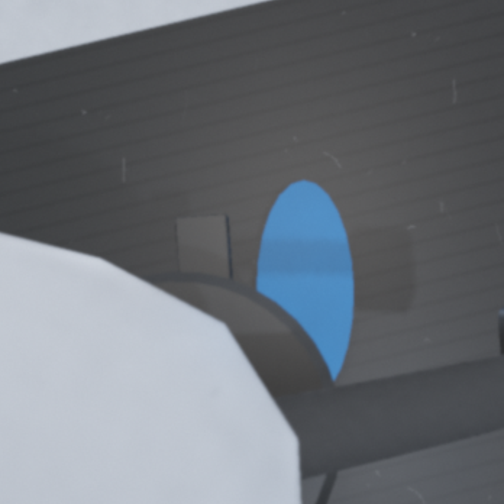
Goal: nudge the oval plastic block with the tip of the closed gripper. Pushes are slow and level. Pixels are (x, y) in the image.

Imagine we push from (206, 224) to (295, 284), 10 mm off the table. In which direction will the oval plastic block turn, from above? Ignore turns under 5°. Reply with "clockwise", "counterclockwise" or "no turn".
no turn

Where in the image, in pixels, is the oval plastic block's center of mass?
(305, 291)

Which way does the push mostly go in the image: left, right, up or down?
right
